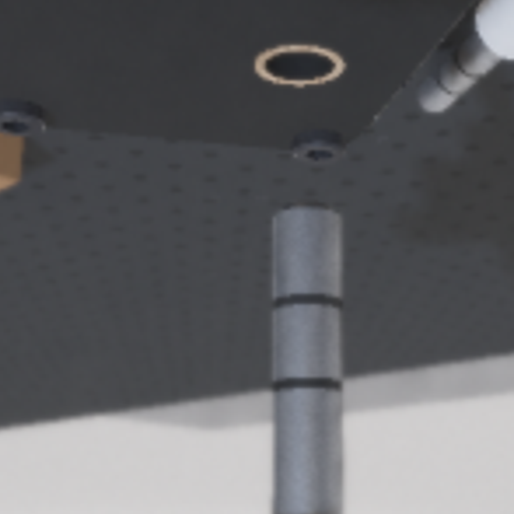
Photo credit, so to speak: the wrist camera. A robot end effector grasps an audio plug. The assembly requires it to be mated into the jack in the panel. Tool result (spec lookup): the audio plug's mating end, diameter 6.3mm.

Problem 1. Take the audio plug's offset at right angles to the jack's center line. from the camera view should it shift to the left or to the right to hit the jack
to the left
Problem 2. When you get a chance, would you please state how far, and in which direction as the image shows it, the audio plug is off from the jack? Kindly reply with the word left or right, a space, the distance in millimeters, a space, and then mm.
right 0.7 mm
